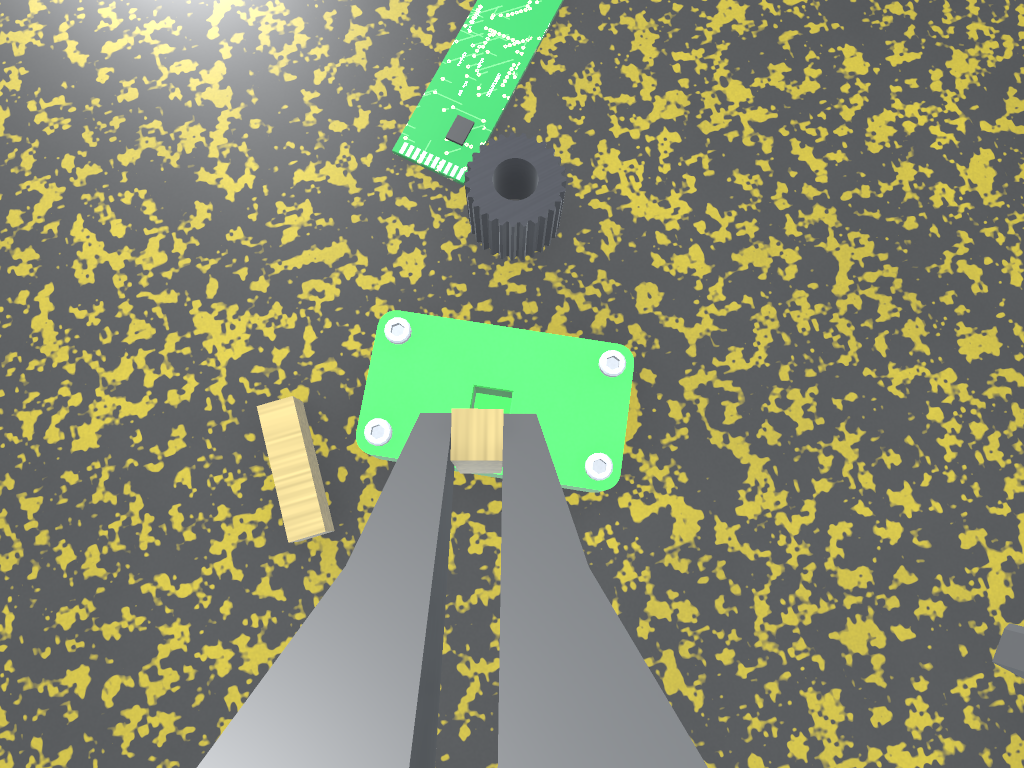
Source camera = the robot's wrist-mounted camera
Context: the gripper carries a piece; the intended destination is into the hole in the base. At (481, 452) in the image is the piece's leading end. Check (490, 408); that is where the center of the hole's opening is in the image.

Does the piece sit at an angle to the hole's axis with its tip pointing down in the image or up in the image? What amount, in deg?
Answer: up, 0.1°
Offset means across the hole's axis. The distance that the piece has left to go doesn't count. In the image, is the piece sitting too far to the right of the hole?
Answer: No
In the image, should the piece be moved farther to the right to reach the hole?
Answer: Yes
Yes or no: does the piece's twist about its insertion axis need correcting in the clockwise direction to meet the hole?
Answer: Yes
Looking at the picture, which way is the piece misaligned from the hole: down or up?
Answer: Down
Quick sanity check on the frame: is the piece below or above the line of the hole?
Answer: Below
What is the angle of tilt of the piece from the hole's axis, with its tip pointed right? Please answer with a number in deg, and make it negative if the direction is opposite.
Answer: -0.9
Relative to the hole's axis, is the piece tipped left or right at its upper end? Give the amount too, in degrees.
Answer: right, 0.9°
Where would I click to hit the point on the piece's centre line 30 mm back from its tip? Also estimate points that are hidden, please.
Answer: (477, 437)
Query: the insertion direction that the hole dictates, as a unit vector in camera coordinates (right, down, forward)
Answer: [-0.01, 0.20, 0.98]
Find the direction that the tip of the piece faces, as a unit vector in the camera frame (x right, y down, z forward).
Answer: [-0.02, 0.20, 0.98]
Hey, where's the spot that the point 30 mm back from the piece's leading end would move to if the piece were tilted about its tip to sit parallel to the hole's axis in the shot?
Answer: (475, 437)
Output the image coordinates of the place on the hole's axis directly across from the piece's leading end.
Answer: (489, 400)
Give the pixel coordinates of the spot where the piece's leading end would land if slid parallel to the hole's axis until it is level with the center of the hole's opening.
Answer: (482, 457)
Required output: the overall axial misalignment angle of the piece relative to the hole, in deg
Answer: 0.9°
